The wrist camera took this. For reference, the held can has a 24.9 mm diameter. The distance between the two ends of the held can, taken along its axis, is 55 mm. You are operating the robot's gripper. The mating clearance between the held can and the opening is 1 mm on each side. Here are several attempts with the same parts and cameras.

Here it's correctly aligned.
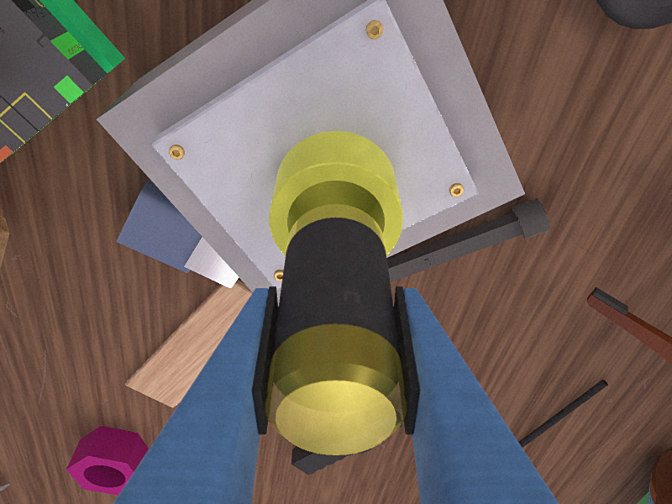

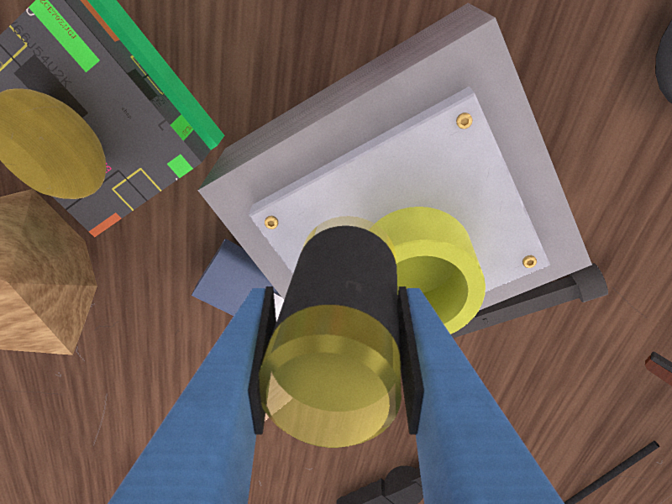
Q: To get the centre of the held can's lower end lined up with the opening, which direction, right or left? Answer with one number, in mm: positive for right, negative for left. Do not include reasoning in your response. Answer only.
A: +19.3

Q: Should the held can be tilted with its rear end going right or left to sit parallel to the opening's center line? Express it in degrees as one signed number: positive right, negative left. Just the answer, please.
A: +2

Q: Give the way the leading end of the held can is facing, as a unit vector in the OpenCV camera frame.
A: [0.09, -0.44, 0.89]

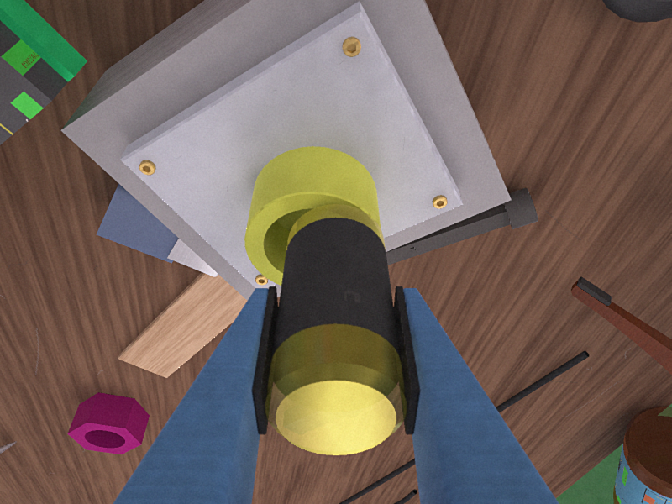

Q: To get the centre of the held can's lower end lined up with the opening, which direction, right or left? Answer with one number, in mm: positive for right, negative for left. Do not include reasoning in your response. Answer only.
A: -5.9

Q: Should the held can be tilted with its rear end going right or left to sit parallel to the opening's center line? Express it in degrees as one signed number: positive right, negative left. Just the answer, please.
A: +1

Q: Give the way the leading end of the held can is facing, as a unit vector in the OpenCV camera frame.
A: [0.00, -0.58, 0.81]

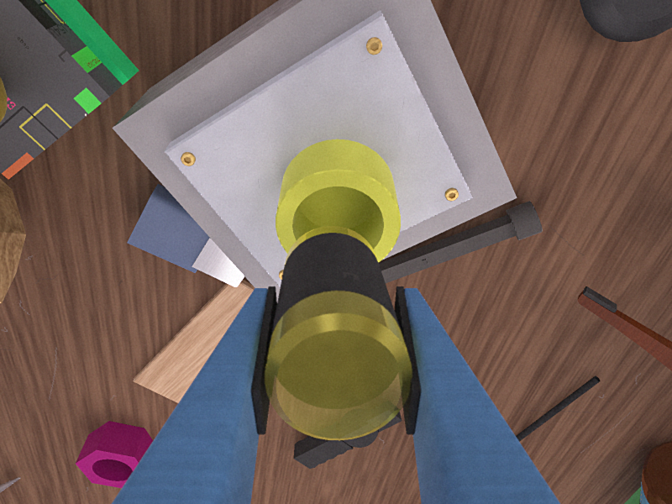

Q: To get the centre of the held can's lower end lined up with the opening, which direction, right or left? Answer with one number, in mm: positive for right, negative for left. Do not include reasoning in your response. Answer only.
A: +1.9

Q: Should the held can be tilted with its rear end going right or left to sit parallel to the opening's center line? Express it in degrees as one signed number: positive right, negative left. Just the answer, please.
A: -2

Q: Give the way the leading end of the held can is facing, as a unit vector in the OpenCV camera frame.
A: [-0.03, -0.33, 0.94]

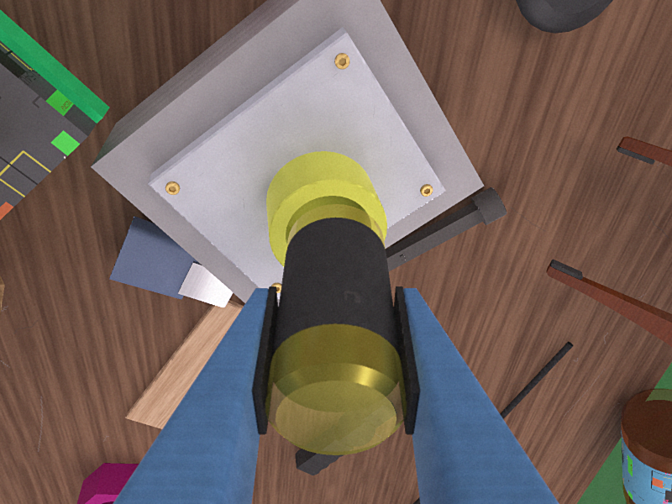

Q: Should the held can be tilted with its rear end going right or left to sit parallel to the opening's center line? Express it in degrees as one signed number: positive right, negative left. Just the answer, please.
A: +9

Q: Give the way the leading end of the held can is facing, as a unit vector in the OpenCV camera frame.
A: [0.00, -0.58, 0.81]
